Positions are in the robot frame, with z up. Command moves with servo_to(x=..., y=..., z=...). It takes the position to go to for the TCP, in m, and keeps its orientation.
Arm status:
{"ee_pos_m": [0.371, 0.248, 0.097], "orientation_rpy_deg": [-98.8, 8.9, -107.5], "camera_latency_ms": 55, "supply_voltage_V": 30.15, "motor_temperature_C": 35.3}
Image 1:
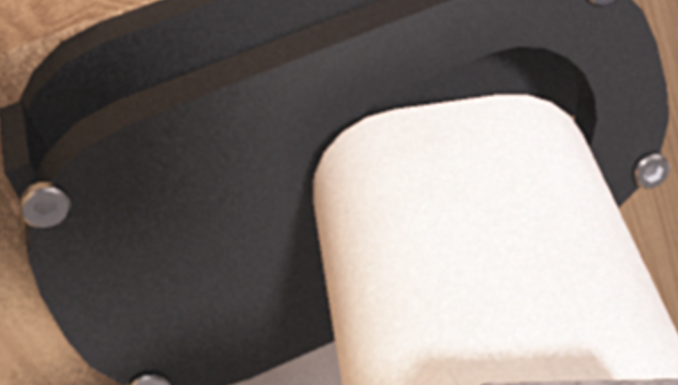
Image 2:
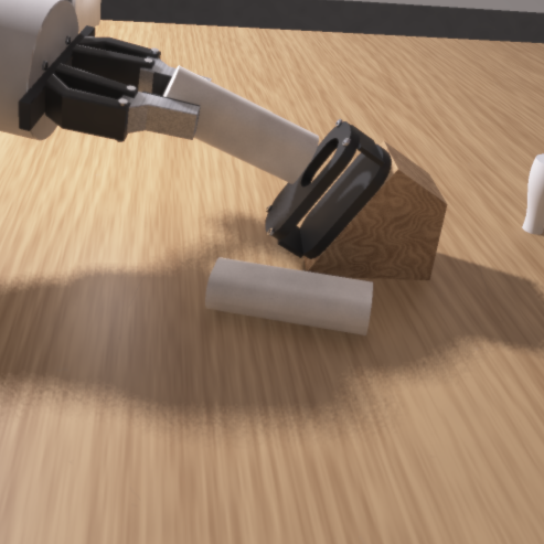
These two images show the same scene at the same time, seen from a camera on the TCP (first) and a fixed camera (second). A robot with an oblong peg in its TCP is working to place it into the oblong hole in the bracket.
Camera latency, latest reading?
55 ms
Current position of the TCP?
[0.371, 0.248, 0.097]
